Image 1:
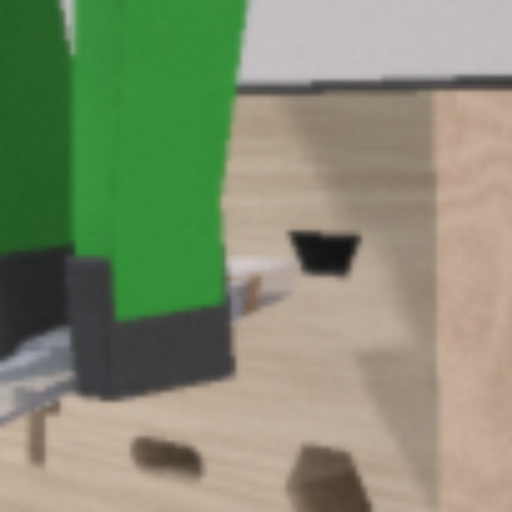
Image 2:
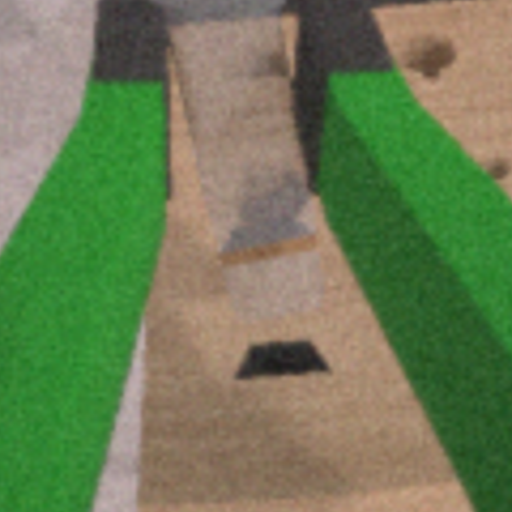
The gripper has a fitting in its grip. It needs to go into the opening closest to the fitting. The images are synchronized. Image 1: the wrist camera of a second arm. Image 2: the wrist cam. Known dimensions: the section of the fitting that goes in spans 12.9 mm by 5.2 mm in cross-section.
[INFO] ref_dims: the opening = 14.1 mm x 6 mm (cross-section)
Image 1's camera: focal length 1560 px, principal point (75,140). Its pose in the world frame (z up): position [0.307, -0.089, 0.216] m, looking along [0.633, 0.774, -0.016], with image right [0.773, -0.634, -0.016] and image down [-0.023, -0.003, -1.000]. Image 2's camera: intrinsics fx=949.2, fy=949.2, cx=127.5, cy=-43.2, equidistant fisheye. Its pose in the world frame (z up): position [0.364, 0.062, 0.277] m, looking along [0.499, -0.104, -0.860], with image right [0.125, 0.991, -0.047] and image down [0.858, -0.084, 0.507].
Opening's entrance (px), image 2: (281,358)
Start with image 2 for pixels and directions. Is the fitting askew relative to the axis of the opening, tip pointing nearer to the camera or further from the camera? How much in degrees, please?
10° nearer
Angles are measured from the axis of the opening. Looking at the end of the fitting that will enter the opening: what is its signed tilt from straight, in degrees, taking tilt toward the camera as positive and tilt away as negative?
10°
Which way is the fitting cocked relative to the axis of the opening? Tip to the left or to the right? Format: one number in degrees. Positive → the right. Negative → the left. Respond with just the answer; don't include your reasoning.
7
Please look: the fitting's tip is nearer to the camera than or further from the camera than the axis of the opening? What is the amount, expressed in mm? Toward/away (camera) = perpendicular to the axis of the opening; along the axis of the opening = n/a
2 mm further
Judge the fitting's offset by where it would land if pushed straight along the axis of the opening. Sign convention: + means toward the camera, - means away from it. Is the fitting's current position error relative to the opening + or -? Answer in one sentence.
The error is -.
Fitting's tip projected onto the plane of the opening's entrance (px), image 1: (324,267)
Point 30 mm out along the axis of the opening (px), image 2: (278,222)
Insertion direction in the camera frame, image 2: [0.12, 0.86, 0.50]
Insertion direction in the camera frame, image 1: [0.77, -0.02, 0.63]
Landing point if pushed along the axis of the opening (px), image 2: (280,348)
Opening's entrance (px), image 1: (324,254)
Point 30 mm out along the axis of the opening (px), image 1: (175,269)
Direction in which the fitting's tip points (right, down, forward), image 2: [0.23, 0.92, 0.32]
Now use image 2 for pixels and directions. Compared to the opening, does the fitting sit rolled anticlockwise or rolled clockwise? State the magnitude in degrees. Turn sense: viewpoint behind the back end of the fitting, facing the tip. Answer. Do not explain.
3° anticlockwise
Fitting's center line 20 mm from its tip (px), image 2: (258,194)
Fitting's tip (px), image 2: (280,306)
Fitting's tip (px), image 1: (275,272)
